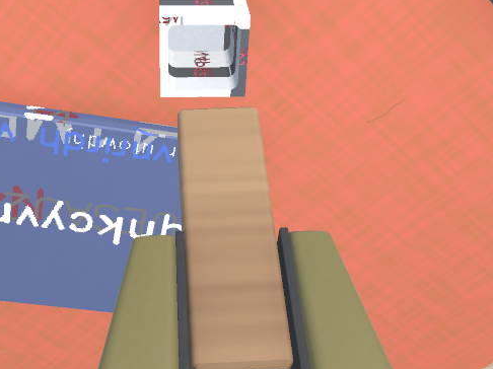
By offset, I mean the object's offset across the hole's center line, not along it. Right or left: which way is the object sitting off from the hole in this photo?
right
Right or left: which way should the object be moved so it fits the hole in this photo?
left
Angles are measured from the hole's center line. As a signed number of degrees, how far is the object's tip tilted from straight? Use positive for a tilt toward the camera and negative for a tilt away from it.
+22°
